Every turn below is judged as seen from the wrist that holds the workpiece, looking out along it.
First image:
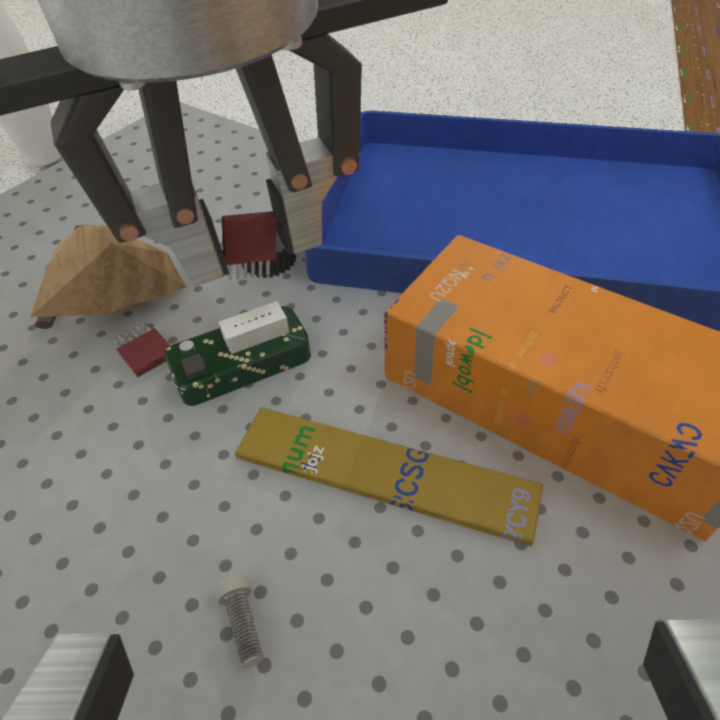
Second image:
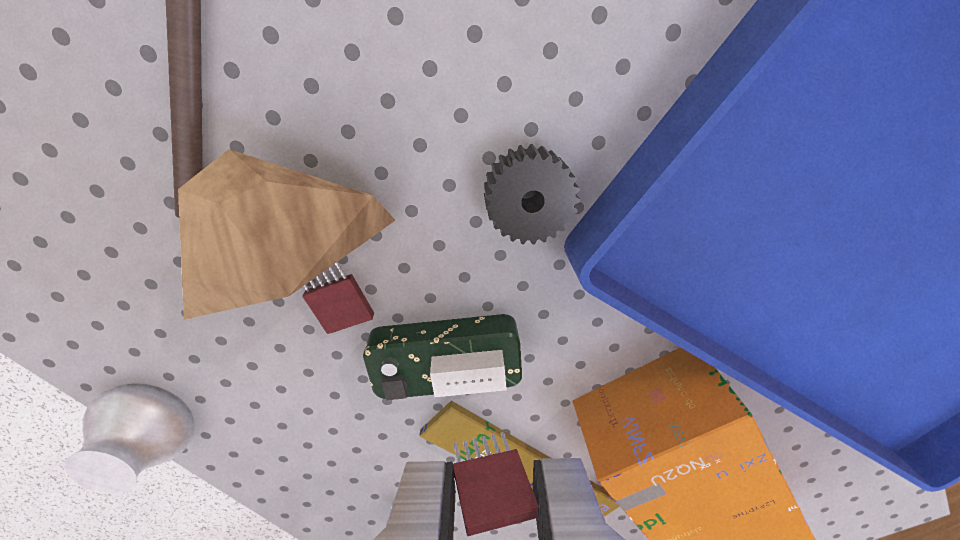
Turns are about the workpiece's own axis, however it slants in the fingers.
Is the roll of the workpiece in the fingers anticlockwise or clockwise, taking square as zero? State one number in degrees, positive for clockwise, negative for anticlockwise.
0
